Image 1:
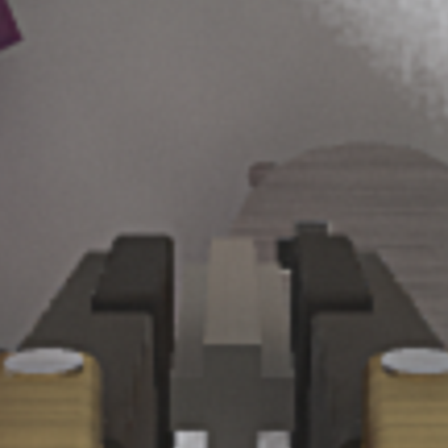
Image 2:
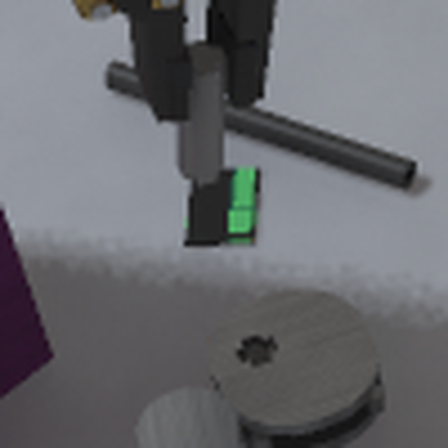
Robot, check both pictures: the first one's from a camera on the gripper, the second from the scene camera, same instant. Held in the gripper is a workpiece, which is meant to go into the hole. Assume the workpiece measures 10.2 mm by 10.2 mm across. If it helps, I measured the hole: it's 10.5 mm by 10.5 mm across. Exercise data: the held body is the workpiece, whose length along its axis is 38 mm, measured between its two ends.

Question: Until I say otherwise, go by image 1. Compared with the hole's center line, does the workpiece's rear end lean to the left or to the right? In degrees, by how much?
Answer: Right, 7°
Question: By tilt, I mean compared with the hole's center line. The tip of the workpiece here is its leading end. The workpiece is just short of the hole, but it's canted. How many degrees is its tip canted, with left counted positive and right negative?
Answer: +7°
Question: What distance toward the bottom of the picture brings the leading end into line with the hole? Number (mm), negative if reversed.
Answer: 2.3
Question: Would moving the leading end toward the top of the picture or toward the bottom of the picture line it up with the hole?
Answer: Down
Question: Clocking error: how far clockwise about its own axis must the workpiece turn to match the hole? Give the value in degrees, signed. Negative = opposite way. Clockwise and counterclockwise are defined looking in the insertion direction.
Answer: 0
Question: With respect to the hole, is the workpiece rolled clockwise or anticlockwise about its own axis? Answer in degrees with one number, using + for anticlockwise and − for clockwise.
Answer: 0
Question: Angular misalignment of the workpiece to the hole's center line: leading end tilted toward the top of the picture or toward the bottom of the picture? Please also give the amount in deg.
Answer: Up, 9°
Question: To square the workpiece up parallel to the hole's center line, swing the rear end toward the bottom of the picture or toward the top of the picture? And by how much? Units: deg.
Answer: Up, 9°
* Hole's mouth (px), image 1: [310, 256]
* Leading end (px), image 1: [232, 284]
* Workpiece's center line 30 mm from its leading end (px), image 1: [232, 373]
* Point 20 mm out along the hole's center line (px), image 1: [300, 267]
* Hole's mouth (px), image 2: [256, 349]
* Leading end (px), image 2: [200, 168]
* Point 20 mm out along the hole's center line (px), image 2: [245, 299]
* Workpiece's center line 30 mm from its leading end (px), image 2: [201, 81]
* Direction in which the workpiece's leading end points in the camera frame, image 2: [-0.12, 0.44, 0.89]
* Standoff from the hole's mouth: 66.4 mm
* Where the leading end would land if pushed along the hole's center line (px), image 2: [240, 348]
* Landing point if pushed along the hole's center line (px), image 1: [287, 241]
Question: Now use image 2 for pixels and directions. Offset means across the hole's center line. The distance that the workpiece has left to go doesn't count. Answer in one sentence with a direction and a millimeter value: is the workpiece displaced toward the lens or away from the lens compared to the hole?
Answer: It is displaced 1.6 mm away from the lens.
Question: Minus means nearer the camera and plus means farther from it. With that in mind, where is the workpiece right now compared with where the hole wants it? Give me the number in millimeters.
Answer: +1.6 mm
